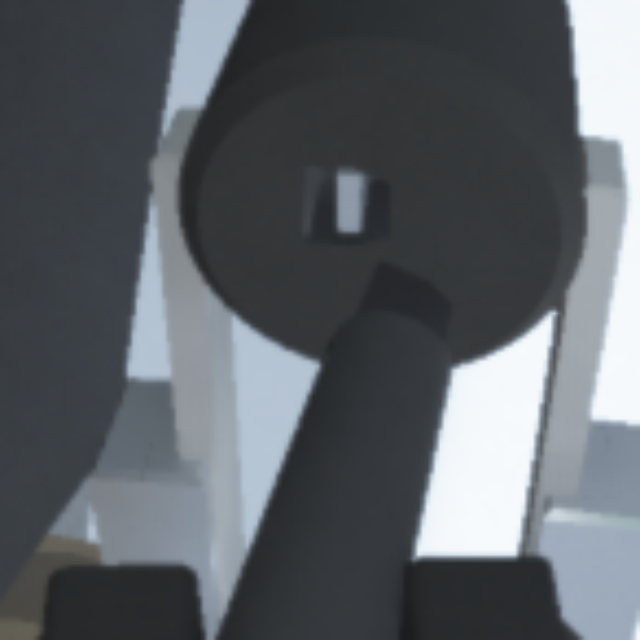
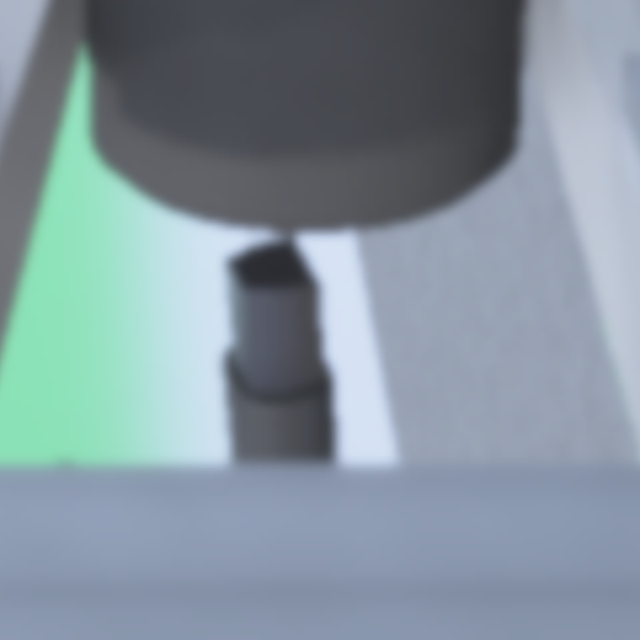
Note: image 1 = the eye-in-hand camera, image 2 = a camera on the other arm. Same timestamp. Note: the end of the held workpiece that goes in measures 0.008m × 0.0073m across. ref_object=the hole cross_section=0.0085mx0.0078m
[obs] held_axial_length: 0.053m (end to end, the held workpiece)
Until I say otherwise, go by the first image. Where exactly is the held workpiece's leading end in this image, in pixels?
[402, 312]
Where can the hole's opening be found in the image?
[347, 208]
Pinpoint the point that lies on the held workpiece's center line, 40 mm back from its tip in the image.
[317, 597]
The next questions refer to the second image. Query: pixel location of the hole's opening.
[335, 141]
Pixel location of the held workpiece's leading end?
[270, 265]
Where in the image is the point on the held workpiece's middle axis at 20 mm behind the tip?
[281, 427]
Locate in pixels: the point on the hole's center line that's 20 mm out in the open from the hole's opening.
[333, 333]
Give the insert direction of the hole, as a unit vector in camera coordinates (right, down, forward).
[0.01, -0.95, -0.32]
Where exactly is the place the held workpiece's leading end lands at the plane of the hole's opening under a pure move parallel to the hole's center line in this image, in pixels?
[270, 154]
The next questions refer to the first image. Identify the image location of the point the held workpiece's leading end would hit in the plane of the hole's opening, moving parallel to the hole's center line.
[411, 241]
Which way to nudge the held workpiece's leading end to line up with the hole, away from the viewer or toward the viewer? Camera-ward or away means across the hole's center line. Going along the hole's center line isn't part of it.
toward
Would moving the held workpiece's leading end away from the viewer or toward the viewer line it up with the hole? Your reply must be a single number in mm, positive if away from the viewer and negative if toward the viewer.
-2.6
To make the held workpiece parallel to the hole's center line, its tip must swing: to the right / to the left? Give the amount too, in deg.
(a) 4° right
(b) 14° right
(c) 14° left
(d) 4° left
d
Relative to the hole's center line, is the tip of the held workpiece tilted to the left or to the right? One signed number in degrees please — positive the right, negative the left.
+4
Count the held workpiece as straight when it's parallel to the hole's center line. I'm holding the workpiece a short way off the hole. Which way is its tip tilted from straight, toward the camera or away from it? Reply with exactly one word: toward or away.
away
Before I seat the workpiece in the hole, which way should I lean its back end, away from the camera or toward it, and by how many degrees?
Away from the camera, by 11 degrees.
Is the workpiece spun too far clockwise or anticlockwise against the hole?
clockwise
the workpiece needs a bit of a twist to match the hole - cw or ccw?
ccw
